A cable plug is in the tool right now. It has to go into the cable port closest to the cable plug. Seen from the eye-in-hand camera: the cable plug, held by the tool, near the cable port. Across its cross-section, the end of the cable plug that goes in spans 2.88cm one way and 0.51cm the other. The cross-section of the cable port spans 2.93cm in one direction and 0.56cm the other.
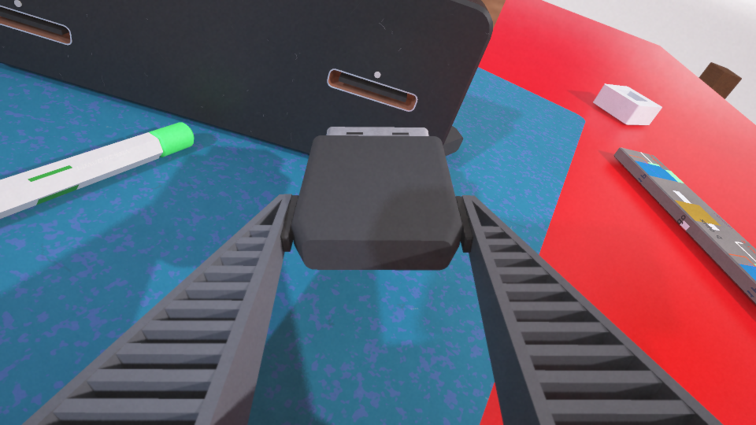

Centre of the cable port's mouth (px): (372, 90)
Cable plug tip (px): (377, 134)
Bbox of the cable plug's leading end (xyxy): [327, 126, 428, 143]
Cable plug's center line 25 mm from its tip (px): (377, 182)
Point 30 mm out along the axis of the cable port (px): (362, 132)
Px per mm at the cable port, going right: 3.1
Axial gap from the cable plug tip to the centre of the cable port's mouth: 24 mm
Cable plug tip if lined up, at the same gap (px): (365, 121)
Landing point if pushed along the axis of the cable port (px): (383, 102)
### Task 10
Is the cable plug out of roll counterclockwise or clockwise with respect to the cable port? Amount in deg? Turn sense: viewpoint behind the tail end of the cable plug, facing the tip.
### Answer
16° counterclockwise
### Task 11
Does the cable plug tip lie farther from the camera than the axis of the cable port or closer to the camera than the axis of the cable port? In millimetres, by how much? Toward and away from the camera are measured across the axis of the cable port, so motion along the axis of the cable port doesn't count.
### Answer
3 mm farther
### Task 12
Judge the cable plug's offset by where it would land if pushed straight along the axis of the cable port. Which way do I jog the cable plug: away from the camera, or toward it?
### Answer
toward
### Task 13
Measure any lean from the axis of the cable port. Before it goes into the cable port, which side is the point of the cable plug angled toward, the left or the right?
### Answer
It's angled toward the left.
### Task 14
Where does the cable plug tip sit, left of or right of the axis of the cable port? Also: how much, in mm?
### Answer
4 mm right
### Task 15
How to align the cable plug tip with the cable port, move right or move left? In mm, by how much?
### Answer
4 mm left
